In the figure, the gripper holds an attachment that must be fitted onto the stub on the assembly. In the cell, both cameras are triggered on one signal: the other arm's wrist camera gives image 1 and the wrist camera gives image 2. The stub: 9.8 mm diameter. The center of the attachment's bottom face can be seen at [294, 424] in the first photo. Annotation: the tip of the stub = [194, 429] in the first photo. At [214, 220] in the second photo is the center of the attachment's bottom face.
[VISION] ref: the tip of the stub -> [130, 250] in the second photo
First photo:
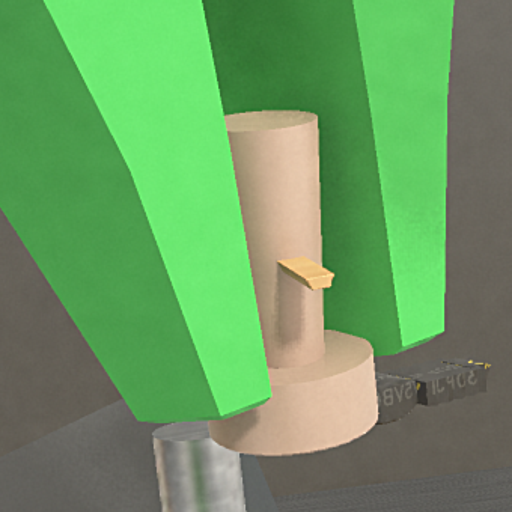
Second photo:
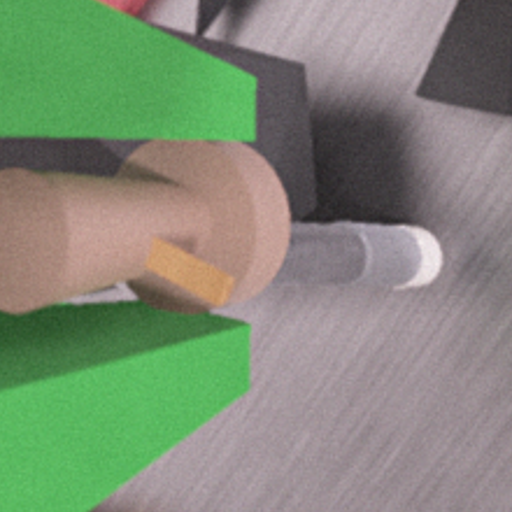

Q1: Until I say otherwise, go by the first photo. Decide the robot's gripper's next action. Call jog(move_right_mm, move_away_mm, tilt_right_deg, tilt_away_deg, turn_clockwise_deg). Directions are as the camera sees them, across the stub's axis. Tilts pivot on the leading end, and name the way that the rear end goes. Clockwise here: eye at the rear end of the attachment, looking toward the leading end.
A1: jog(-11.5, 8.3, 1, 7, 0)
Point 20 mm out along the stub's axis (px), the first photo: [174, 263]
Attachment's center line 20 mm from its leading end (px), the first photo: [275, 256]
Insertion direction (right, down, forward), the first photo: [0.05, 0.96, 0.26]
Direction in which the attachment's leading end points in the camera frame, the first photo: [0.04, 0.93, 0.37]
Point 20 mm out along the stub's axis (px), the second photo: [14, 247]
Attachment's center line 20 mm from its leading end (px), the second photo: [114, 229]
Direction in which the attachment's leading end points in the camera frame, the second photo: [0.56, 0.10, 0.82]
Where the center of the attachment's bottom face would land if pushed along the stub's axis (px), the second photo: [221, 220]
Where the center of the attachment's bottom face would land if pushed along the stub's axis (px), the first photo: [295, 436]

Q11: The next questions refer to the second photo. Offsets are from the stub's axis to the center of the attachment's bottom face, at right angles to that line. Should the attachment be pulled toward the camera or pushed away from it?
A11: pushed
